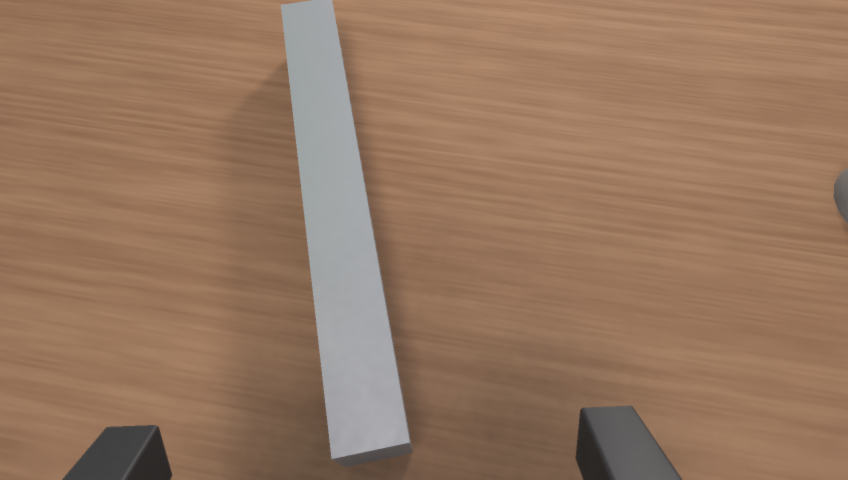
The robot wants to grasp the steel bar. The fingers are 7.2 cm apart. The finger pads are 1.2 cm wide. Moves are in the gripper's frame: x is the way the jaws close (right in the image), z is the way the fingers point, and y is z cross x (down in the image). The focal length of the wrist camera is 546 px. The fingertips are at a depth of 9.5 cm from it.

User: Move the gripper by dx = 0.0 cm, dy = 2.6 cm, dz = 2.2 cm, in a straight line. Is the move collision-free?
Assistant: Yes.
